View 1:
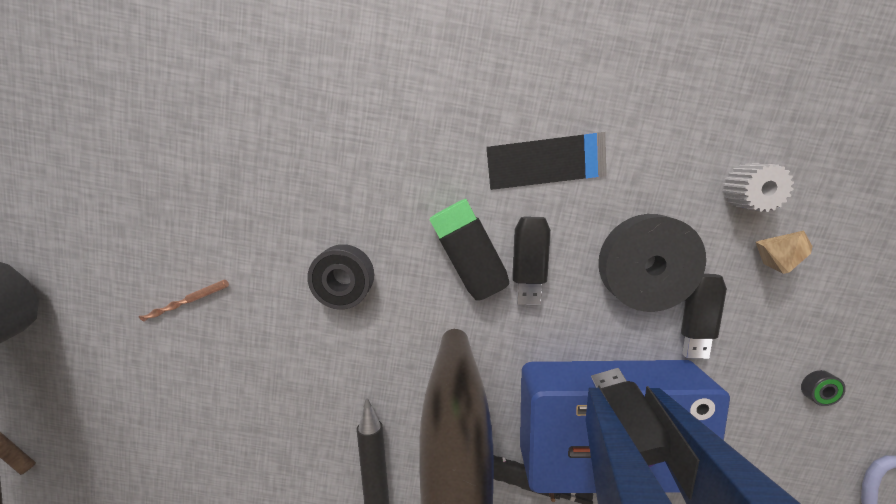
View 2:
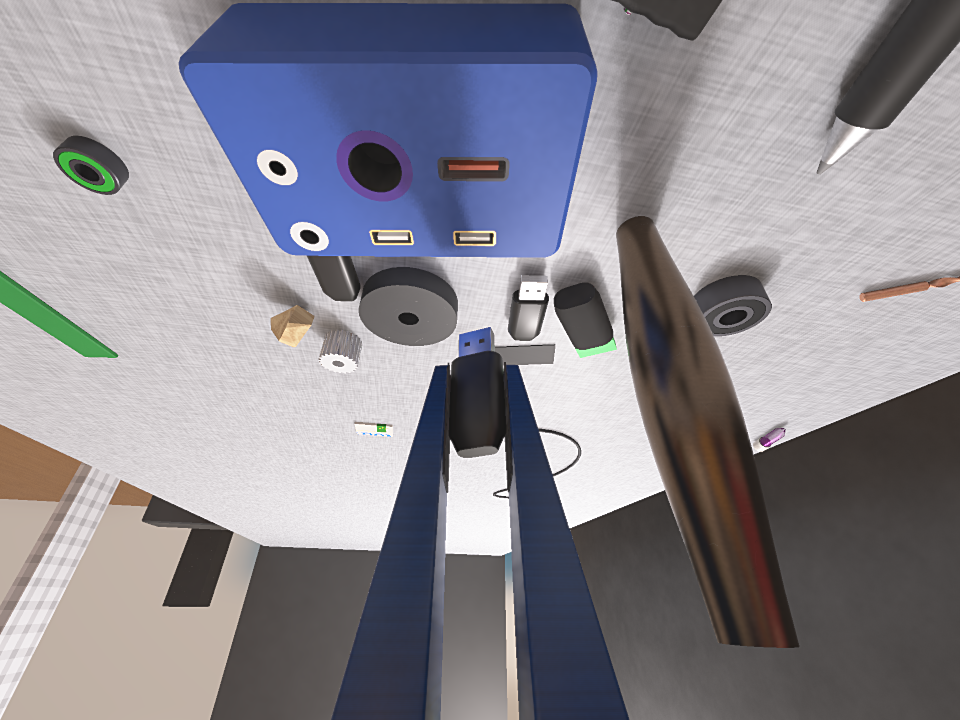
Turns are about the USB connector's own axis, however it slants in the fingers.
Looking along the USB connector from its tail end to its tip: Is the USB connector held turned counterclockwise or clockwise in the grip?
counterclockwise

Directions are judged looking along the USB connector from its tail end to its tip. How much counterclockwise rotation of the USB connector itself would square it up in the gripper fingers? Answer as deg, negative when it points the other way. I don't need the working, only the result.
-19.7

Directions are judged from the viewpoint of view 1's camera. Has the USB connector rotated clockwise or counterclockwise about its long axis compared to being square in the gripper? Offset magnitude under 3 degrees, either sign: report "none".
counterclockwise

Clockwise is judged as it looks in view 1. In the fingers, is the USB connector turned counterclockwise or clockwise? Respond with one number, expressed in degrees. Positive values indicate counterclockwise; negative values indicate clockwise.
19.7
